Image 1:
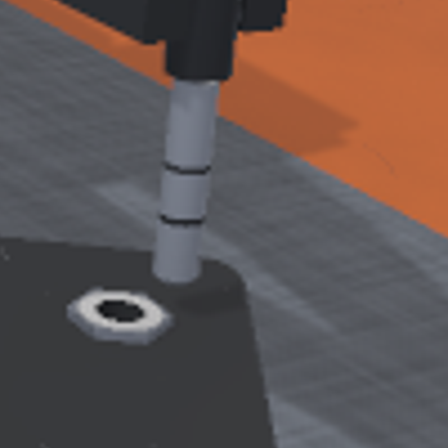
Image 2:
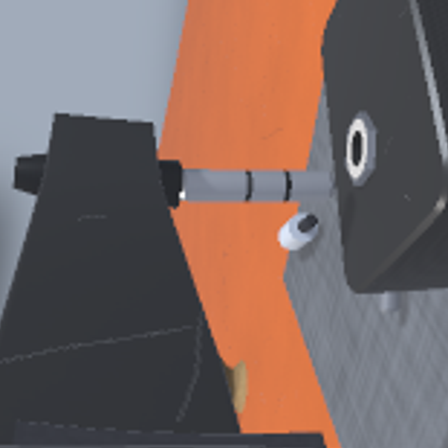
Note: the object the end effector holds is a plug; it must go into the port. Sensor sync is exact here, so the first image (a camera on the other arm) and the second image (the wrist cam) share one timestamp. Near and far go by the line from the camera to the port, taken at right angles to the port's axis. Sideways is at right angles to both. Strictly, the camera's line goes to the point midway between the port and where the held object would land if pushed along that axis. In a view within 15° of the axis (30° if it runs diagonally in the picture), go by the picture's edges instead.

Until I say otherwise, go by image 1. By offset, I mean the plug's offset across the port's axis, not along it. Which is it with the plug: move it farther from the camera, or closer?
Move it closer to the camera, 5.3 mm.
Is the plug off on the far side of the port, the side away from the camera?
Yes
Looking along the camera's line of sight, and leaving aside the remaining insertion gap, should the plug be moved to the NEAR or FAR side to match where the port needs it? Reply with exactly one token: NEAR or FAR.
NEAR
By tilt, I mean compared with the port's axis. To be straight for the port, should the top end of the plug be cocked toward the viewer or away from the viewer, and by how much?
Toward the viewer, 2.1°
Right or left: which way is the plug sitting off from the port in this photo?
right
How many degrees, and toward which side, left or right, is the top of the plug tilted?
1.7 degrees, left
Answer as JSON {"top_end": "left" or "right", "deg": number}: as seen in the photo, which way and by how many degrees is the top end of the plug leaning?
{"top_end": "left", "deg": 1.7}
